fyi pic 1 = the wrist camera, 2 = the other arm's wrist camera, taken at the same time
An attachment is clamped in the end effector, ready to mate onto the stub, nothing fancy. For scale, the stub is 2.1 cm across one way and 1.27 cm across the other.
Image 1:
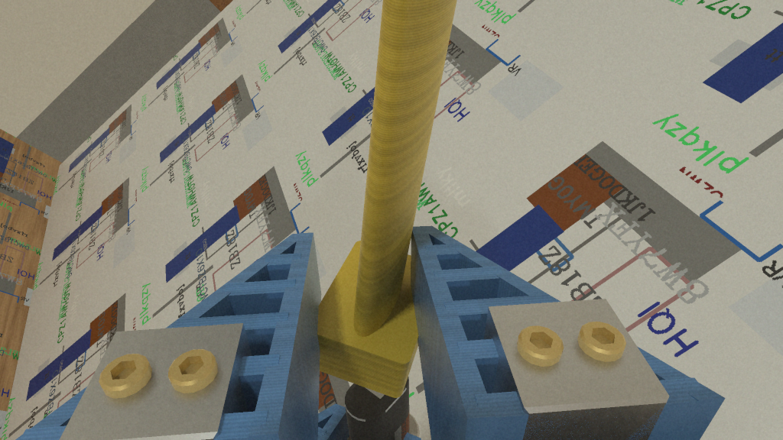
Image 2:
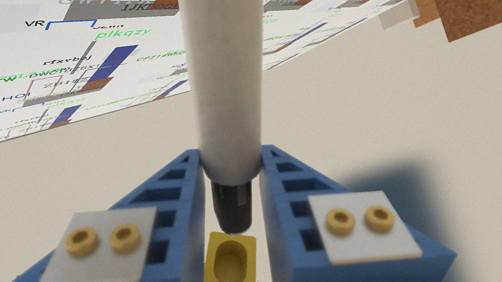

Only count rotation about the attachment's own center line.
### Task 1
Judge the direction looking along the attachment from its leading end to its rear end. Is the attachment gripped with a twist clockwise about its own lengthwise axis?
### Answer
No
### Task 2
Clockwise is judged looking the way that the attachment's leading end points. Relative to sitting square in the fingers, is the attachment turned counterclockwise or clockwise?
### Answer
Clockwise
